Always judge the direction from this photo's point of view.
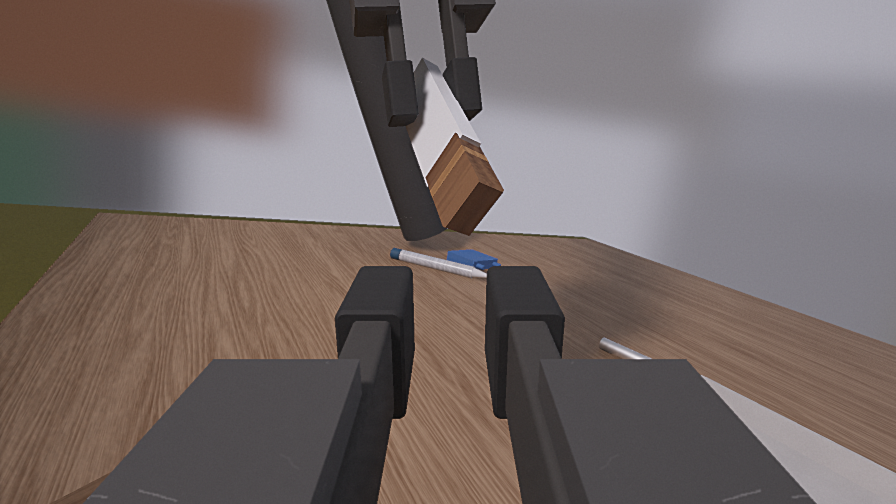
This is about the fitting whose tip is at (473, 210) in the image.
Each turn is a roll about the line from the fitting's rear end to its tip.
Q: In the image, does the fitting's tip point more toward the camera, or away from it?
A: Toward
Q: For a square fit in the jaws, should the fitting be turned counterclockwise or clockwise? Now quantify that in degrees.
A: 31° counterclockwise
